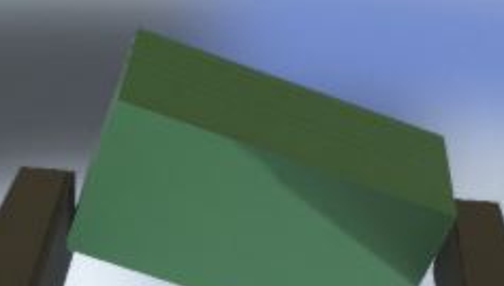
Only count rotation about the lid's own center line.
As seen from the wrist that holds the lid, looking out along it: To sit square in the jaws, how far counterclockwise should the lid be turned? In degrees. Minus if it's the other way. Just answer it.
17
